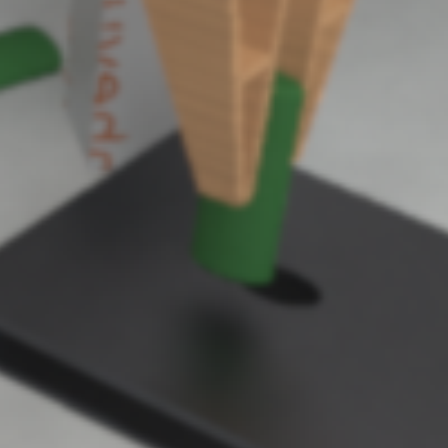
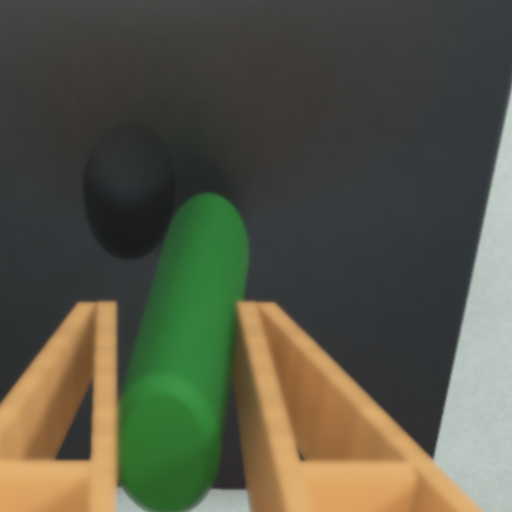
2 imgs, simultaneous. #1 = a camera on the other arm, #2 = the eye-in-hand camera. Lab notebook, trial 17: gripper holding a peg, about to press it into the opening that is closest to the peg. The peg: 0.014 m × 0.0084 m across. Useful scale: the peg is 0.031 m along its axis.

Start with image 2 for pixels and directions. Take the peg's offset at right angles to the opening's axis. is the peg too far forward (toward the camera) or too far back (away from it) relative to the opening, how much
too far back, 4.7 mm
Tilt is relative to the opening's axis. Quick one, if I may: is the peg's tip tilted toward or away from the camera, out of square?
Toward
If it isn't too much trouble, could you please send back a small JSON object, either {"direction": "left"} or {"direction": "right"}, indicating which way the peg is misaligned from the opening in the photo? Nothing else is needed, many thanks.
{"direction": "right"}
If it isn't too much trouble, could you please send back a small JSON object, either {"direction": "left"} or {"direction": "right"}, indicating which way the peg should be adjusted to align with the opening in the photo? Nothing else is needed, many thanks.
{"direction": "left"}
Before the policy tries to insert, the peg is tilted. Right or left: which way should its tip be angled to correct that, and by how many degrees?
Left, 8.6 degrees
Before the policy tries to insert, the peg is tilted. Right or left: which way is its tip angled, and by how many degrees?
Right, 8.6 degrees
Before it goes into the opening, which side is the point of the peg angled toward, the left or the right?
It's angled toward the right.
